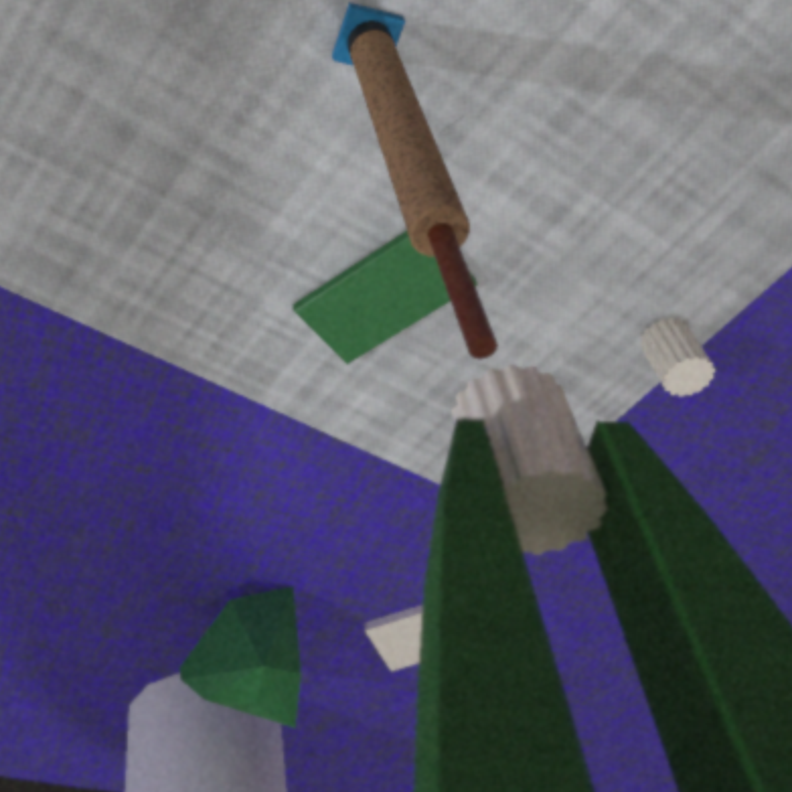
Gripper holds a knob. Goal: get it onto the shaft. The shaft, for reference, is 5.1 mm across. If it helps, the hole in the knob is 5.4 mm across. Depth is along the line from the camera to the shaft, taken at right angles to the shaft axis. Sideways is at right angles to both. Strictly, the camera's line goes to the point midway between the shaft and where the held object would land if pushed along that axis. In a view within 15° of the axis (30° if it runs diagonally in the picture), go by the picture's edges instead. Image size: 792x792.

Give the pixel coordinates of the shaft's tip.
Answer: (482, 347)
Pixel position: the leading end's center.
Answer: (507, 406)
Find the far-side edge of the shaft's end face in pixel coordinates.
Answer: (486, 358)
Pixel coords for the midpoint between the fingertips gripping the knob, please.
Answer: (528, 450)
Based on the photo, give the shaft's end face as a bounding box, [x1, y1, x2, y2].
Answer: [468, 336, 497, 359]
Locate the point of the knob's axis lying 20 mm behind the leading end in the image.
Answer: (541, 506)
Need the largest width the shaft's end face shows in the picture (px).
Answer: 30 px
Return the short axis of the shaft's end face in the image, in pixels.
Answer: 22 px
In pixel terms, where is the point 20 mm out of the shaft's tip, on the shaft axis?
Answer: (513, 430)
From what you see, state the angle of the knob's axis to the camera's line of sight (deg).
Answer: 45.5°
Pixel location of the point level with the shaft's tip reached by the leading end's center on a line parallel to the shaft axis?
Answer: (480, 335)
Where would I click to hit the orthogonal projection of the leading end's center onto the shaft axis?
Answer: (509, 420)
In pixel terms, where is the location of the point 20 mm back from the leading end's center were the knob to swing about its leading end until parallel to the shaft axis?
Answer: (545, 506)
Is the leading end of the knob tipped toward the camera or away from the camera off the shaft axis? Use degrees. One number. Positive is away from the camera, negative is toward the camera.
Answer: 0.7
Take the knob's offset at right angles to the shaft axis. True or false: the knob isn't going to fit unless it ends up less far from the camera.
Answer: False
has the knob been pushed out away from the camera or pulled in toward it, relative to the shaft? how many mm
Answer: pulled in toward the camera, 2.9 mm
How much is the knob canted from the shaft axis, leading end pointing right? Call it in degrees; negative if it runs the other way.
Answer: 1.4
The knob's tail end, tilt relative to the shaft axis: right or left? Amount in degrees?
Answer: left, 1.4°
